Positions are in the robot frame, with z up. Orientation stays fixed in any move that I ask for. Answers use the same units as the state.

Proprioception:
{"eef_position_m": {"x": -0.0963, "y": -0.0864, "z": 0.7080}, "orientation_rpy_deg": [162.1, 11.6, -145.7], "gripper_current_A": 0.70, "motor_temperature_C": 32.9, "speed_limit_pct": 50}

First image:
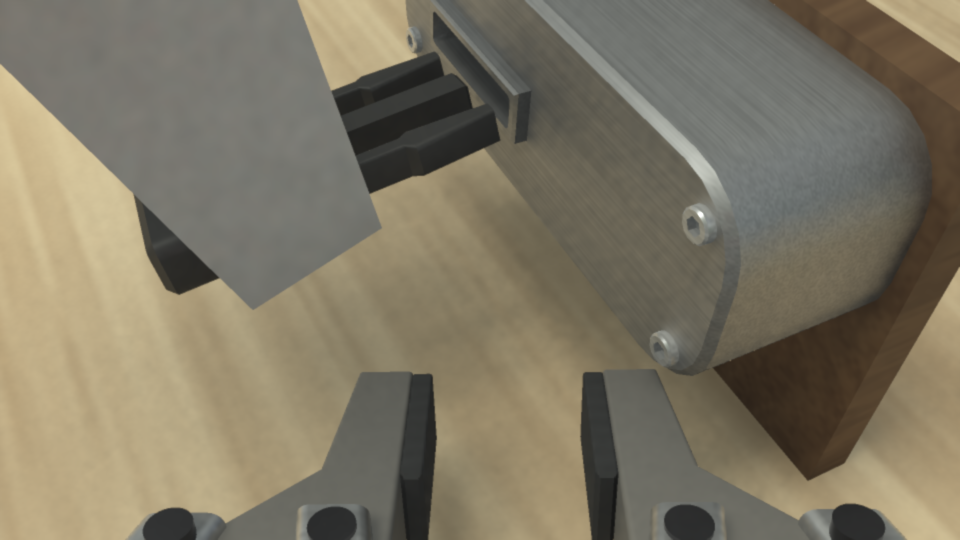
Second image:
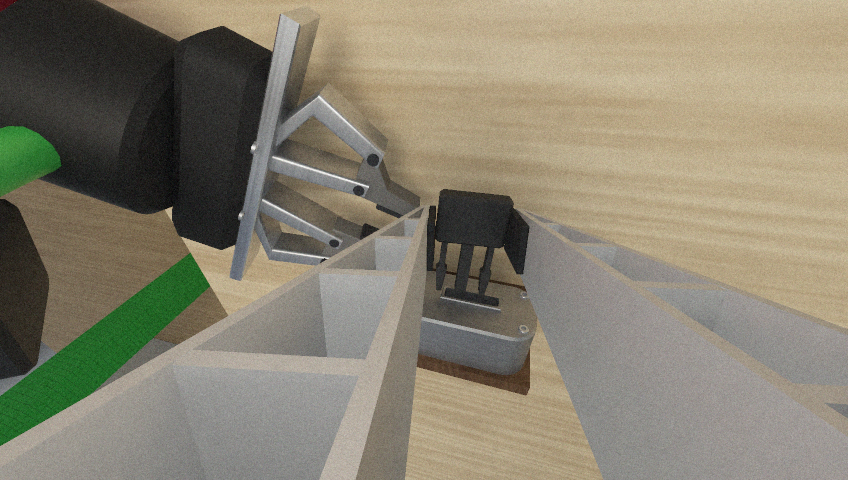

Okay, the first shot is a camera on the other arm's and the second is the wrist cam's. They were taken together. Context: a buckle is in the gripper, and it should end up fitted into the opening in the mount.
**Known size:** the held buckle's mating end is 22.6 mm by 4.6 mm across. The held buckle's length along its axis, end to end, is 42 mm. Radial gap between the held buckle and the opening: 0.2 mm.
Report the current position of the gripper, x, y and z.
{"x": -0.0963, "y": -0.0864, "z": 0.7080}

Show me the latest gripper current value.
0.70 A
